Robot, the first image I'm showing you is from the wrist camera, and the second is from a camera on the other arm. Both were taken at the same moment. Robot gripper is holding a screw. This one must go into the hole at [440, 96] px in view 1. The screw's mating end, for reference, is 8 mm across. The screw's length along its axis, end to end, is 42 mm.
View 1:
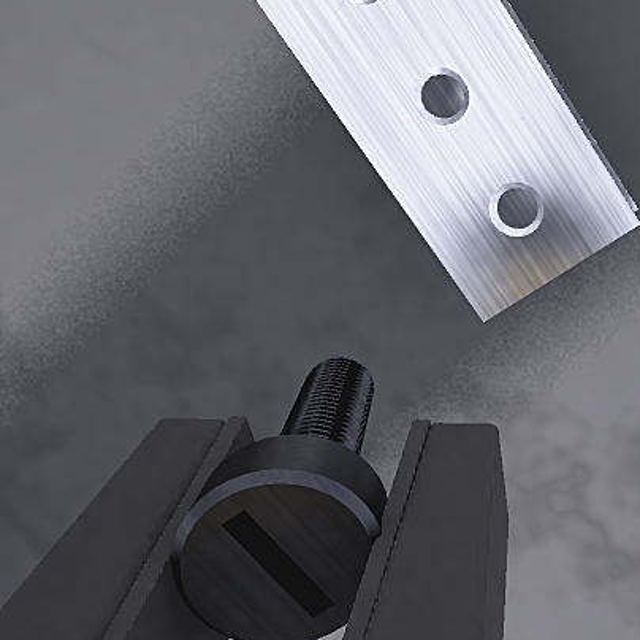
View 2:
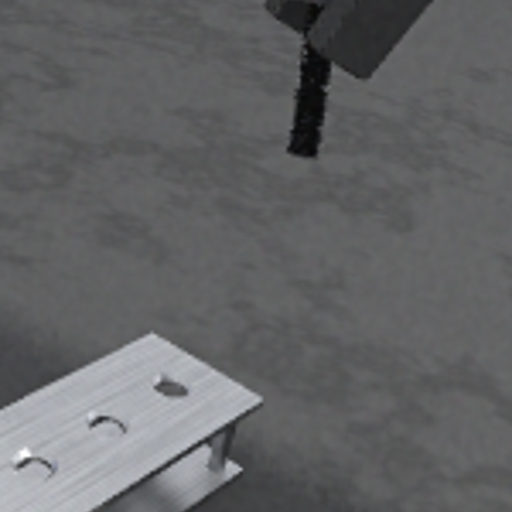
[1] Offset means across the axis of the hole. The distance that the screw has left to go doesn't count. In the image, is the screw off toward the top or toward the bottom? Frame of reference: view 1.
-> Bottom
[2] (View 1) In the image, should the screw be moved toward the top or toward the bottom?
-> Top
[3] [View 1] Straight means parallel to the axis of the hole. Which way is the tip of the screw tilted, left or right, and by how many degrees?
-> Left, 11 degrees
